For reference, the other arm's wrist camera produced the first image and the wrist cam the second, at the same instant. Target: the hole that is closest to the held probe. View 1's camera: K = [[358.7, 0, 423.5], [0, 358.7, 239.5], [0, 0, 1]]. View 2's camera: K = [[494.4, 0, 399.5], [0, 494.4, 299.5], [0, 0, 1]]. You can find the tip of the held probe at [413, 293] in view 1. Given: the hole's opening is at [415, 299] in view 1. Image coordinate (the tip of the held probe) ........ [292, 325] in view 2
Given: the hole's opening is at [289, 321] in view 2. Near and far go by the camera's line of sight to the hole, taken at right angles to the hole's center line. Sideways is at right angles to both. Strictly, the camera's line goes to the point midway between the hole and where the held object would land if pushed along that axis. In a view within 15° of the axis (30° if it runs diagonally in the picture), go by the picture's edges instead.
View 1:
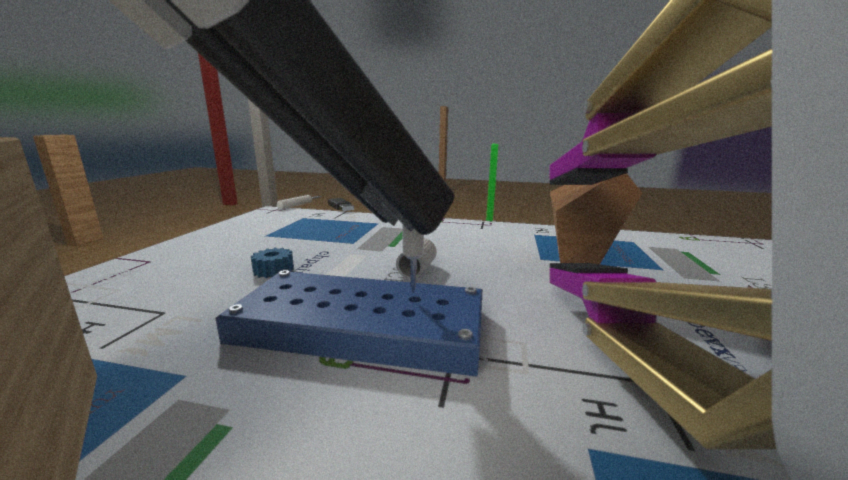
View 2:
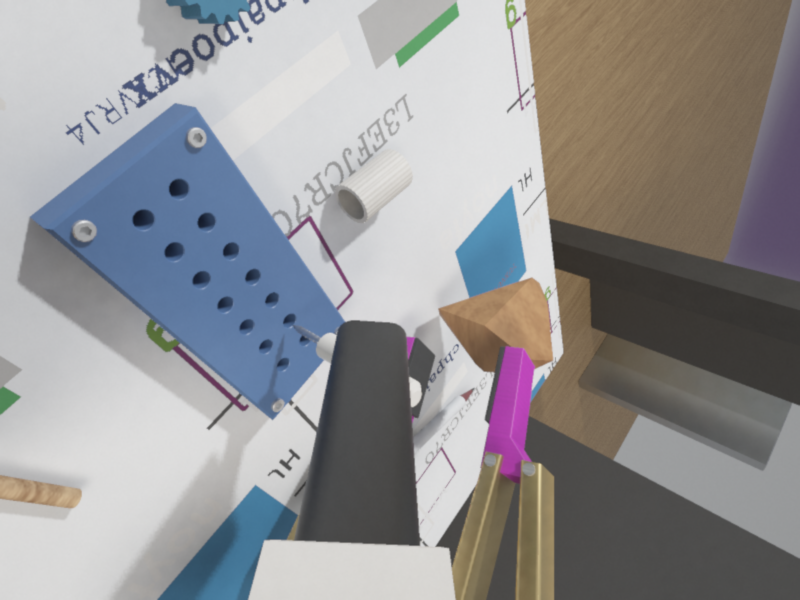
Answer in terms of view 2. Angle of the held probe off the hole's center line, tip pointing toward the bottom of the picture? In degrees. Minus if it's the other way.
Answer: 0
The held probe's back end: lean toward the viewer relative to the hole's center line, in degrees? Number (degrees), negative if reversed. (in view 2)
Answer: 0
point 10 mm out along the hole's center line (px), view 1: [415, 278]
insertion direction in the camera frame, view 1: [-0.01, 0.95, 0.31]
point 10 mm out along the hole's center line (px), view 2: [306, 331]
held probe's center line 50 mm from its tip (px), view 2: [393, 385]
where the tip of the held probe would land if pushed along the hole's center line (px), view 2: [287, 322]
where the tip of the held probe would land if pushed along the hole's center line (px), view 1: [413, 300]
